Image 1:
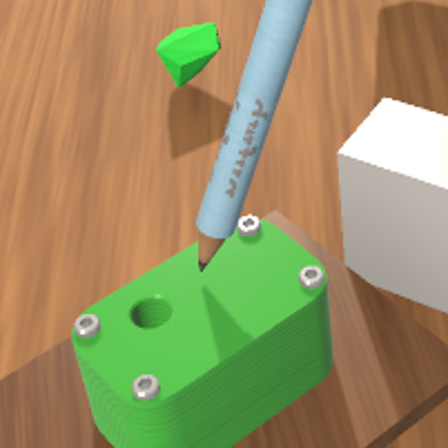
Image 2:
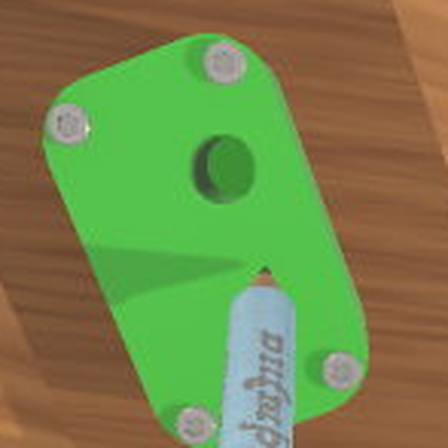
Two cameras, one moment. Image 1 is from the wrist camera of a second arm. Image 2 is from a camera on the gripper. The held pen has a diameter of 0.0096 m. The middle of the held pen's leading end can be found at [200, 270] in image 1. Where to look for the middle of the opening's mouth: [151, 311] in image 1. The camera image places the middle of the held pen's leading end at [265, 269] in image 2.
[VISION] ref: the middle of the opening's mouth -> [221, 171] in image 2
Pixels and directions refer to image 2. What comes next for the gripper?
Swing the held pen's rear end 23 deg up in the image, pivoting on its leading end. Shift the held pen 6 mm left and 15 mm up in the image. Then slide it straight in.
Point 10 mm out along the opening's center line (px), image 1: [145, 283]
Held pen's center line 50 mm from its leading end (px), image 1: [255, 102]
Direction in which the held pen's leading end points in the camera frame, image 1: [-0.30, 0.84, 0.45]
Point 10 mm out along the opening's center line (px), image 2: [215, 173]
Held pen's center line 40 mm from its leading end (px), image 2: [257, 414]
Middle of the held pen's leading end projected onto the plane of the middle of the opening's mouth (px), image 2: [266, 268]
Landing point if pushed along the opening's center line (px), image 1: [201, 276]
